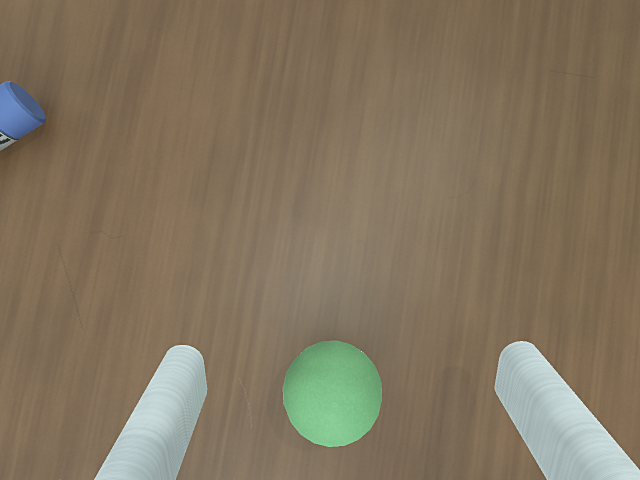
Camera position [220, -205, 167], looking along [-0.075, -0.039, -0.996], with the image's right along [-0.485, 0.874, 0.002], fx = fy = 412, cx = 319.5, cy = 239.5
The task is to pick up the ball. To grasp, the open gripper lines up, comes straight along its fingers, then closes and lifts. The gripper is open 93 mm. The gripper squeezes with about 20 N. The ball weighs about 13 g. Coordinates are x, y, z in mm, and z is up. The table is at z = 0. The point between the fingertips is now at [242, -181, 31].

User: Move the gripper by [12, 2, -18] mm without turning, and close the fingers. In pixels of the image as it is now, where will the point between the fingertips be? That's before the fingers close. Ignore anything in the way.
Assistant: [335, 391]

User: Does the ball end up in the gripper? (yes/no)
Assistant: yes
